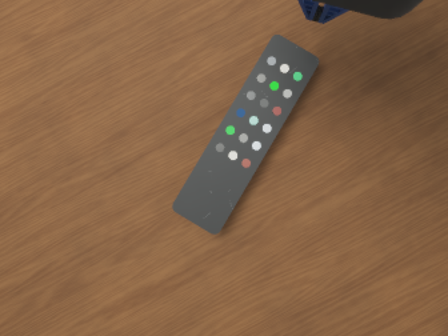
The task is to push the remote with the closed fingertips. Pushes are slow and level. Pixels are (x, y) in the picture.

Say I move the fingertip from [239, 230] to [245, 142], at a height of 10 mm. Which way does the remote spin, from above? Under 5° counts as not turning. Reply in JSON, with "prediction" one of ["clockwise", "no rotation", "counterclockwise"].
{"prediction": "clockwise"}
